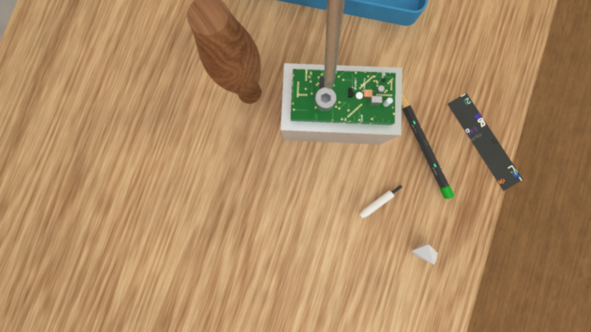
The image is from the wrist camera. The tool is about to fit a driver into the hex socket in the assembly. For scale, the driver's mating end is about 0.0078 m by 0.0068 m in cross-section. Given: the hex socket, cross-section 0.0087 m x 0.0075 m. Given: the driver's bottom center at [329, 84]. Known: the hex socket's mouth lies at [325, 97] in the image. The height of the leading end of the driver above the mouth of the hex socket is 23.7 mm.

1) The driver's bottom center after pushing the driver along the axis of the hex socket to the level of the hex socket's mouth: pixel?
[325, 96]
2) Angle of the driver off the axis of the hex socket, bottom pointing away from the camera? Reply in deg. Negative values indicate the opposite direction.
-6
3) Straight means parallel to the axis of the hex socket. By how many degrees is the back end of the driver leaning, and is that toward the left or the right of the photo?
7°, toward the left.
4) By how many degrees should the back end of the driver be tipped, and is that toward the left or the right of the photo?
7°, toward the right.
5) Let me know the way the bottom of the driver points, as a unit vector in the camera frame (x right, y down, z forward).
[0.10, 0.20, 0.98]
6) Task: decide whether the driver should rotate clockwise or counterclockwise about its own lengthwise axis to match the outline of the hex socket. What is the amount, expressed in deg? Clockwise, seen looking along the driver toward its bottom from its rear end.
1 deg clockwise
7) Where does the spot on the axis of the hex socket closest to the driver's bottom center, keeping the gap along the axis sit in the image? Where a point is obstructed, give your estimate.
[329, 85]
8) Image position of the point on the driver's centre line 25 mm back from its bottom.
[330, 63]
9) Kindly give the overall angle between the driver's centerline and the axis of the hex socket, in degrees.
9
